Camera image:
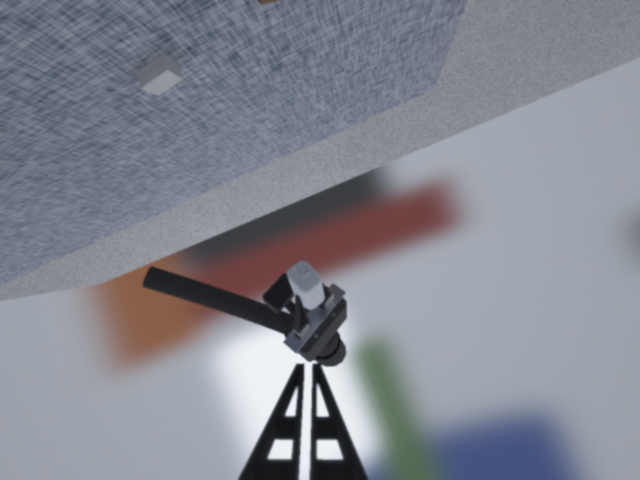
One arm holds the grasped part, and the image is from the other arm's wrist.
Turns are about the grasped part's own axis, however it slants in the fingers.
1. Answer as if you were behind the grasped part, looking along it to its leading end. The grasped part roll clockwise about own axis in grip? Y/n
no
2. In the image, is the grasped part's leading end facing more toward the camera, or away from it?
toward
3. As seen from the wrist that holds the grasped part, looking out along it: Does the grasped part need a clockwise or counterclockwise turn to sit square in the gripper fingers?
clockwise
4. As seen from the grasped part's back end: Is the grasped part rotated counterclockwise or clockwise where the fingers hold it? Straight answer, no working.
counterclockwise
